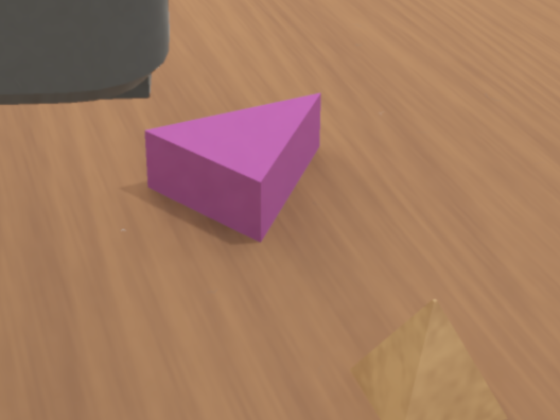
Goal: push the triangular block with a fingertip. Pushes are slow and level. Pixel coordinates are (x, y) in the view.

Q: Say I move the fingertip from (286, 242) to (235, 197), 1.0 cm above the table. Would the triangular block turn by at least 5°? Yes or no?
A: Yes
